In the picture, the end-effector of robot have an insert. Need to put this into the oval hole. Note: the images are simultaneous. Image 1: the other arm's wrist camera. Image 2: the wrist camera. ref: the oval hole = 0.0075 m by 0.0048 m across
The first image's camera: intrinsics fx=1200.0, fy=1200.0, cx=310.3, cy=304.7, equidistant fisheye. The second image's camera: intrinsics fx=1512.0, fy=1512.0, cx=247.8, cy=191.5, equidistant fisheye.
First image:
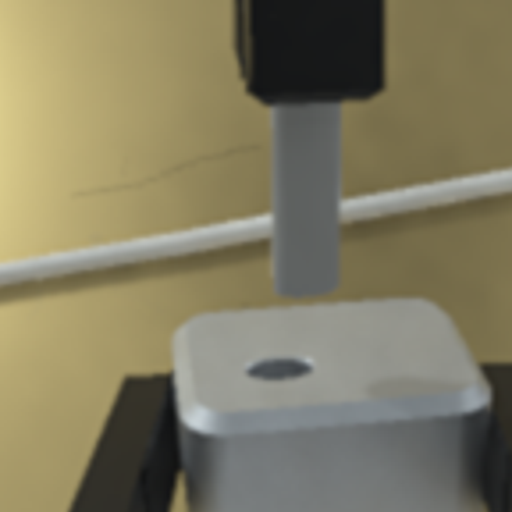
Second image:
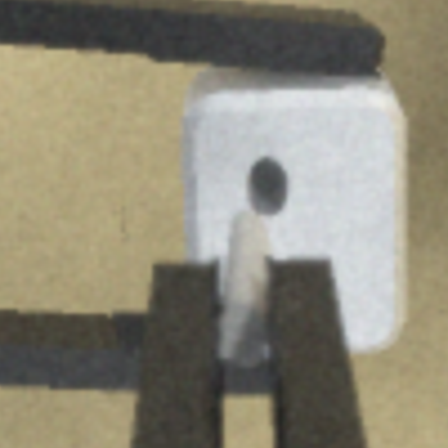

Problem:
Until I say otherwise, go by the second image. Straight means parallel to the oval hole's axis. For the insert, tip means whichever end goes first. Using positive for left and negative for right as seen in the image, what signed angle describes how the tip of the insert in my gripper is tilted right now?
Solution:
-2°
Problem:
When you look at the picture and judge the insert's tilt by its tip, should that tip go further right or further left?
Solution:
The tip should go further left.
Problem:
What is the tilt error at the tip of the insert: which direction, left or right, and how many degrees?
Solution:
Right, 2°
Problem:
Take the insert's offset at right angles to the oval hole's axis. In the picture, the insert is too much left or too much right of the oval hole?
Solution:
Too much left
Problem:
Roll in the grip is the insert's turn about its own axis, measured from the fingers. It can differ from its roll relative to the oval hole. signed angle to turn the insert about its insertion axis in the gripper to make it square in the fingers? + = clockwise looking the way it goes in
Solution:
+8°
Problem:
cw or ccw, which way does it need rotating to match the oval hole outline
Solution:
cw
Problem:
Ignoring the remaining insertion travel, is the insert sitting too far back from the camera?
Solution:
Yes.
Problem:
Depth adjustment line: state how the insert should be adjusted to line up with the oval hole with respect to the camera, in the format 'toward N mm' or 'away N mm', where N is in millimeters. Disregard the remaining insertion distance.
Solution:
toward 2.6 mm
